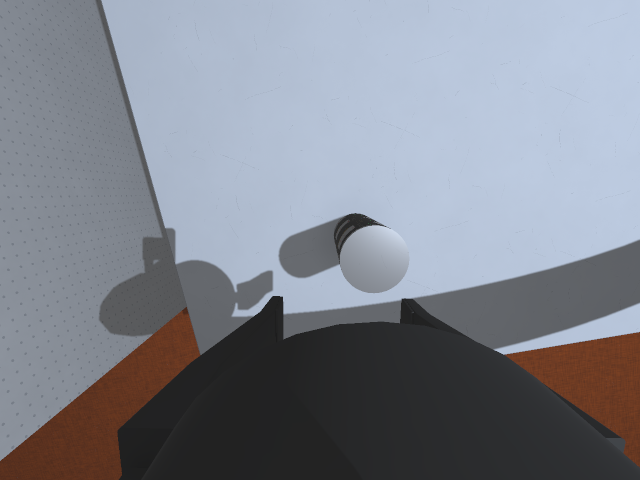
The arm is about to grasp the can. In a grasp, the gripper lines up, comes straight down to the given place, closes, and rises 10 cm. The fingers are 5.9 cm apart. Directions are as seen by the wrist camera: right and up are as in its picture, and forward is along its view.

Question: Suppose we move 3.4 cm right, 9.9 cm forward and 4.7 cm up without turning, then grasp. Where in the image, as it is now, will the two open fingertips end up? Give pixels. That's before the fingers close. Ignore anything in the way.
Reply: [338, 231] and [407, 232]

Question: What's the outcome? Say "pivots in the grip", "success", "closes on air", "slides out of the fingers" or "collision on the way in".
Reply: success

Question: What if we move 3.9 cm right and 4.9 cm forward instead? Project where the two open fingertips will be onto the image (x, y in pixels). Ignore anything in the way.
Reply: [349, 298] and [437, 299]

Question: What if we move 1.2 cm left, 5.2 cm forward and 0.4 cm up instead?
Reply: [275, 291] and [361, 292]
